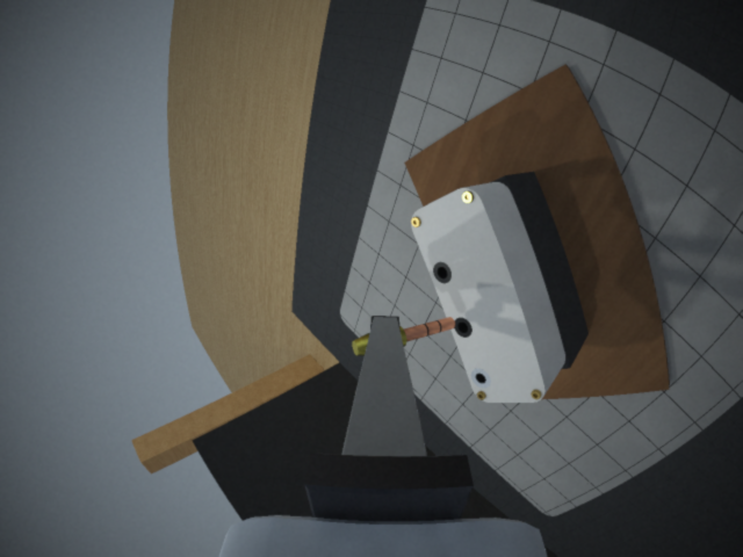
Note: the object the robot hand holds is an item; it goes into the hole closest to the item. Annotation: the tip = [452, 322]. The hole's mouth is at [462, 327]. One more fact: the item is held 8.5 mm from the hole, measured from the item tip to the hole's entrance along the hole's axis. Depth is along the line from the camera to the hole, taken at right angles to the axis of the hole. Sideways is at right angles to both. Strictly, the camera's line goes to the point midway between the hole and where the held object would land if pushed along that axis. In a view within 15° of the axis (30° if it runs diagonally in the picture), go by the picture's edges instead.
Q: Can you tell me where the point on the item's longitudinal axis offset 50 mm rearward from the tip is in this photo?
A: [362, 346]
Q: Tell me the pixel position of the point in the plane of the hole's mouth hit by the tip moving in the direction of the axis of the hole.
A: [461, 316]
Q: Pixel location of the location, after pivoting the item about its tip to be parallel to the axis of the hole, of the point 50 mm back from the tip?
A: [384, 368]
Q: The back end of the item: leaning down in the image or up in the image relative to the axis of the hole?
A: up
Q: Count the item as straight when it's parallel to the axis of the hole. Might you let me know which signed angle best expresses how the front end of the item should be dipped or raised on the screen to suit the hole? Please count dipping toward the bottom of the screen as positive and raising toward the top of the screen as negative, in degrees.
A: -16°
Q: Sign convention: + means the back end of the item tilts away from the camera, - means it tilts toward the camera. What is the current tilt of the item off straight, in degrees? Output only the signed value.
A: +11
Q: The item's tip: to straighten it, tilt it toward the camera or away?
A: Away, by 11°.
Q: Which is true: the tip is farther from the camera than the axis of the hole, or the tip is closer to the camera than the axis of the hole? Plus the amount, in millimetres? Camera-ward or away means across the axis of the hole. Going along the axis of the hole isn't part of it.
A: closer, 3.9 mm
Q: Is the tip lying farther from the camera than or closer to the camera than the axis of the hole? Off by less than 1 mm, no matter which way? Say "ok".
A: closer
